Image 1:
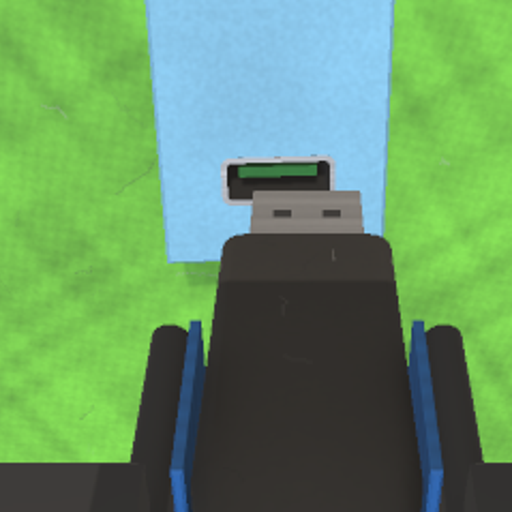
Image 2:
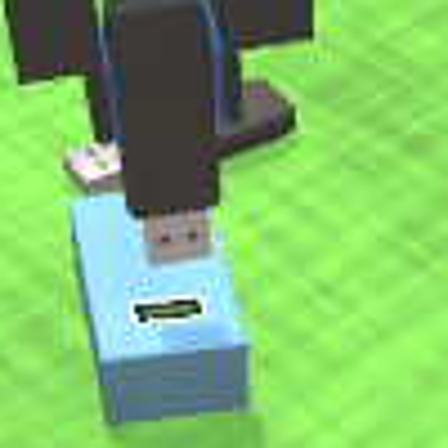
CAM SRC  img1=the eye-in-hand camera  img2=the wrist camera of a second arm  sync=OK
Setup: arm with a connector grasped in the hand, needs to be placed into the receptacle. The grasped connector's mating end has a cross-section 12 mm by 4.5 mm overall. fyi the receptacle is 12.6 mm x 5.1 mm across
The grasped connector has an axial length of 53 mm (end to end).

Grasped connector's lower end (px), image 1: (306, 207)
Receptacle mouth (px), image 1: (278, 180)
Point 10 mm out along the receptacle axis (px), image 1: (282, 220)
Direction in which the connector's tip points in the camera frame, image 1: [0.00, -0.54, 0.84]
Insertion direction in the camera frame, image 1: [-0.07, -0.54, 0.84]
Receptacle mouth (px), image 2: (168, 310)
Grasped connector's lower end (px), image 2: (179, 255)
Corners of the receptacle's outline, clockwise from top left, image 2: (133, 305), (198, 298), (203, 315), (137, 322)
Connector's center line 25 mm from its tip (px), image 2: (167, 142)
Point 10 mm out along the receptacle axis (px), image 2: (167, 269)
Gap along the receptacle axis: 11 mm
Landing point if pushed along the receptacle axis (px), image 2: (180, 301)
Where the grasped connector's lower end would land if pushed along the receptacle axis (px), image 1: (300, 163)
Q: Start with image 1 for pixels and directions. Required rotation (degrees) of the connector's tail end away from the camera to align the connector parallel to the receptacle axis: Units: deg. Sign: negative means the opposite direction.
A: +1
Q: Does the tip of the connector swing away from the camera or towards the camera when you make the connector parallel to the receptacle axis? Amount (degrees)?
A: 1° towards
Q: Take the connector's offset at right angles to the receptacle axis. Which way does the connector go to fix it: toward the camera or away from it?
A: Away from the camera, 2 mm.
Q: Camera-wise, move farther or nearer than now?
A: Farther
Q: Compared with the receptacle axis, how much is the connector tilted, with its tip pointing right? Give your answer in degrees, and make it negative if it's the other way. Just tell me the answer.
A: +4
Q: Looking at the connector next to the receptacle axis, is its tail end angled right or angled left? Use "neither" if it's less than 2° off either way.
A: Left
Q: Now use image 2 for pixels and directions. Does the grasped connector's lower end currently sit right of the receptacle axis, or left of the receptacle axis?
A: Right
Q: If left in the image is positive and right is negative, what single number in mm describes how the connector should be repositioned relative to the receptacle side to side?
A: +2 mm
